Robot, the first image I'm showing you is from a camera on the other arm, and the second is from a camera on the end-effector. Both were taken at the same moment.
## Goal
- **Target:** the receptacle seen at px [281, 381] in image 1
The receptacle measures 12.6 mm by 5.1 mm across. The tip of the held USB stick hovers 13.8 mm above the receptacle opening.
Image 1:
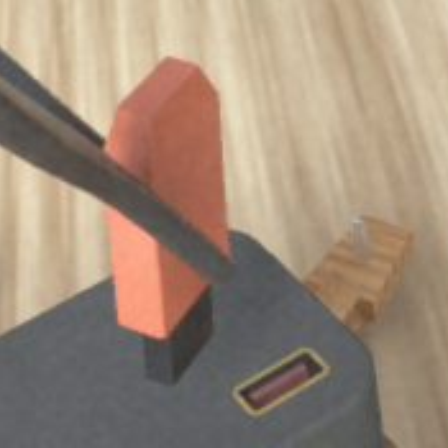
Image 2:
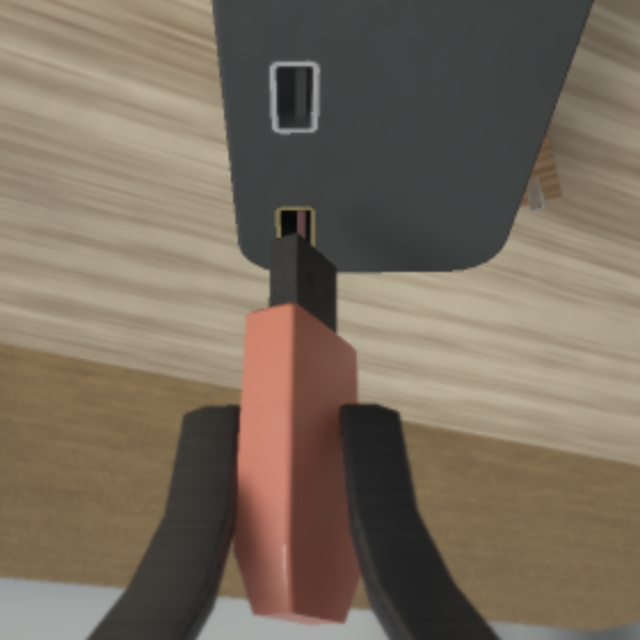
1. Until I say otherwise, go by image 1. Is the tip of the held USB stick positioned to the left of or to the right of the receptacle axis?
left

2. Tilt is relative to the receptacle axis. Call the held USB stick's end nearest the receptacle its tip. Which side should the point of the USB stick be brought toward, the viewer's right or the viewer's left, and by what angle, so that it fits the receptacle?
The viewer's right, 5°

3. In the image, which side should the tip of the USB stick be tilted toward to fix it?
Right

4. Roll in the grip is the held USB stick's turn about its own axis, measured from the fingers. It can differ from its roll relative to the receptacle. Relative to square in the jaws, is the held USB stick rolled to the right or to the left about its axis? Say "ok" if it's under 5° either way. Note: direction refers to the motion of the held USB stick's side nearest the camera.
right

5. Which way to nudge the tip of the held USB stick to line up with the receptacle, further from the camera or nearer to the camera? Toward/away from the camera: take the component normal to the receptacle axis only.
further

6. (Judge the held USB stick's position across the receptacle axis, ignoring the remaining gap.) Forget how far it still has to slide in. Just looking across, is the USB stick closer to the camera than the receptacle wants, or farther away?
closer

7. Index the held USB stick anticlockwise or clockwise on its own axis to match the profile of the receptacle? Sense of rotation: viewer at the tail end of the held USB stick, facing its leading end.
clockwise

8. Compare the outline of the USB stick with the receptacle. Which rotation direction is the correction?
Clockwise
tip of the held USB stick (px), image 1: [180, 355]
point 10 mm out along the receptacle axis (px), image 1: [273, 331]
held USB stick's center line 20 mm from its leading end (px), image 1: [171, 245]
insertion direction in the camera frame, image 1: [0.13, 0.87, 0.47]
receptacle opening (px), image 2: [295, 231]
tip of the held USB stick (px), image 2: [304, 253]
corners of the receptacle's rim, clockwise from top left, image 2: [280, 209], [311, 209], [310, 251], [281, 251]
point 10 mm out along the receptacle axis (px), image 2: [296, 281]
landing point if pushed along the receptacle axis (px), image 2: [303, 179]
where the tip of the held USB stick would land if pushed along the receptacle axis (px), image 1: [194, 424]

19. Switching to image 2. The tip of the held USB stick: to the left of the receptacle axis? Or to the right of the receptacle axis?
right

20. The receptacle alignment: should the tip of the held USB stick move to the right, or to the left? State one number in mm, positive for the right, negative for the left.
-1.4
